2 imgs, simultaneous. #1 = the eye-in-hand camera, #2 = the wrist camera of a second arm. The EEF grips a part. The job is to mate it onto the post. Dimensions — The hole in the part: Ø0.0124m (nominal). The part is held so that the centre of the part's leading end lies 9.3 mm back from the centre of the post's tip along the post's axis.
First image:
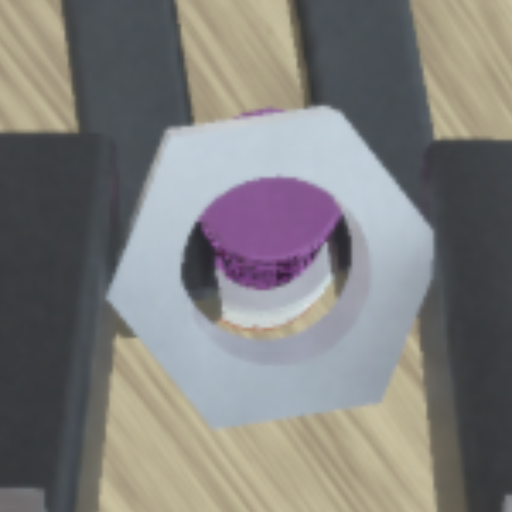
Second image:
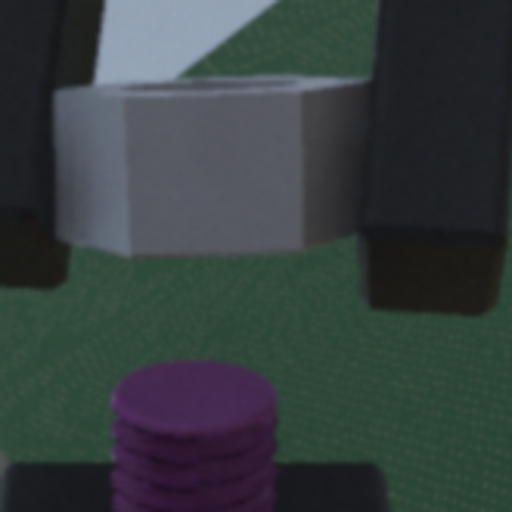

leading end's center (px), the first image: [264, 252]
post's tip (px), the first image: [268, 184]
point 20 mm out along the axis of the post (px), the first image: [273, 151]
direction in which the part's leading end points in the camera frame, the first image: [-0.08, -0.08, 0.99]
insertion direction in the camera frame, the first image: [-0.02, 0.11, 0.99]
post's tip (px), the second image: [195, 390]
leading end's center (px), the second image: [213, 235]
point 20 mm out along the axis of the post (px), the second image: [197, 105]
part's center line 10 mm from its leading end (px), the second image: [209, 88]
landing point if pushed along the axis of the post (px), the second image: [211, 358]
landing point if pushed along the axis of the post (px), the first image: [263, 261]
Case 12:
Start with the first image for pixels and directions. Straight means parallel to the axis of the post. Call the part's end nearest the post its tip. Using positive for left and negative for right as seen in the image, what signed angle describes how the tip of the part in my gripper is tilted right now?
4°
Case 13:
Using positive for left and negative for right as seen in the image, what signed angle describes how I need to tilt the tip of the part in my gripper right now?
-4°
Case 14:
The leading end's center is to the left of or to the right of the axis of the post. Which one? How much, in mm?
0 mm
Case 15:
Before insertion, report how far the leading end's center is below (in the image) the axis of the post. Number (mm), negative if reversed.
+6
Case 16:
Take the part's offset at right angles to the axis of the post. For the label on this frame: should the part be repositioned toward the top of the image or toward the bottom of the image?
Top
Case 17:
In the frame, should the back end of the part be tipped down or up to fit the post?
up
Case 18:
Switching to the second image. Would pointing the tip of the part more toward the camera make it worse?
Yes
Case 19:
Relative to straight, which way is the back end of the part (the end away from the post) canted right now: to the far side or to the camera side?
Far side
